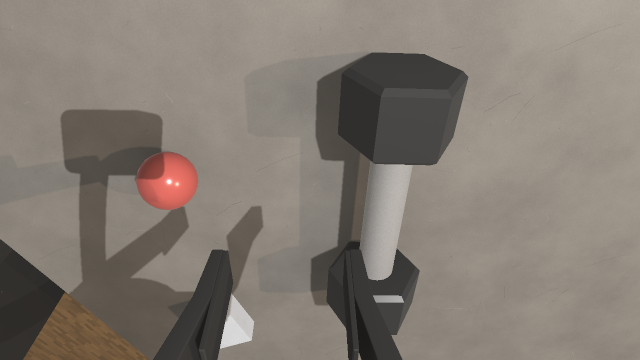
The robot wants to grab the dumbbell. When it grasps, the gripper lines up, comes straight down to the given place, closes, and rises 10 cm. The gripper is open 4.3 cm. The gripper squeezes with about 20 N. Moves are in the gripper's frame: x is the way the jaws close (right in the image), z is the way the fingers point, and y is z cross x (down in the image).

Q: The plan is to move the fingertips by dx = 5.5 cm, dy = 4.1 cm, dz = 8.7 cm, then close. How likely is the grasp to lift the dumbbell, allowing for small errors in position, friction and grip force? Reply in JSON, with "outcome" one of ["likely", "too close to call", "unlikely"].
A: {"outcome": "too close to call"}

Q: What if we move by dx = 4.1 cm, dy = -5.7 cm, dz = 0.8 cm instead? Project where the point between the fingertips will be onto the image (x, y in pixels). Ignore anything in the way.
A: (408, 123)
